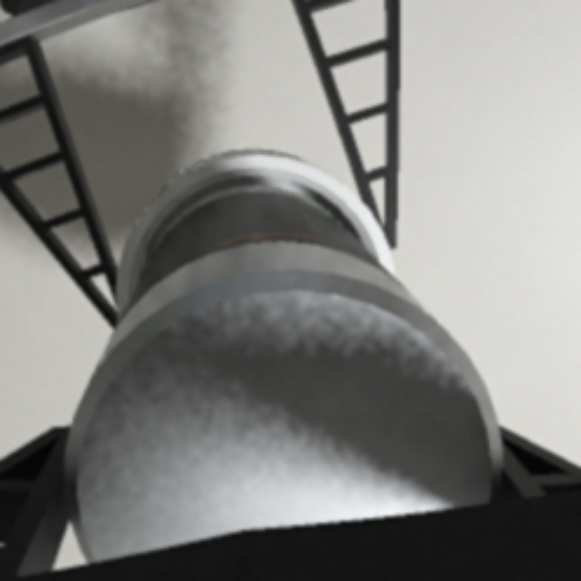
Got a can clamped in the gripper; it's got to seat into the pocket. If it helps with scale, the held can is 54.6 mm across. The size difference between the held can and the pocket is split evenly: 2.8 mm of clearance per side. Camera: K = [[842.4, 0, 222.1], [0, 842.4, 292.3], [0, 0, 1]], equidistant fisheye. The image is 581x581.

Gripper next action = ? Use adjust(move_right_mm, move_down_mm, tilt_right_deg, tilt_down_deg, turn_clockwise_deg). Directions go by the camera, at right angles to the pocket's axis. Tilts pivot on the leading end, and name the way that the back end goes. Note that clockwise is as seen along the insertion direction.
adjust(0.4, 0.7, 0, 0, 0)
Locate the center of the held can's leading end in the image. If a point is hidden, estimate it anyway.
(255,295)
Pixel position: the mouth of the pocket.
(256,296)
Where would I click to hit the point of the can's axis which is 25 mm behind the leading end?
(259,319)
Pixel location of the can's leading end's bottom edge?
(254,391)
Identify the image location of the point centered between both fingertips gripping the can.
(278,449)
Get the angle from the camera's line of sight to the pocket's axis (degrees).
13
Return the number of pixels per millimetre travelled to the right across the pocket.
4.0
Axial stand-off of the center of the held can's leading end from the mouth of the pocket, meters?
Unclear from nearly end-on: about 0.0000 to 0.0140 m. A look from the side would help.
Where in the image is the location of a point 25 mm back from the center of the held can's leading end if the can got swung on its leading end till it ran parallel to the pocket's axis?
(259,320)
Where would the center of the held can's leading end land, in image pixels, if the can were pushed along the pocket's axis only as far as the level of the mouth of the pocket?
(255,293)
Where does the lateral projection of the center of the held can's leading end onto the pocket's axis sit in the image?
(257,297)
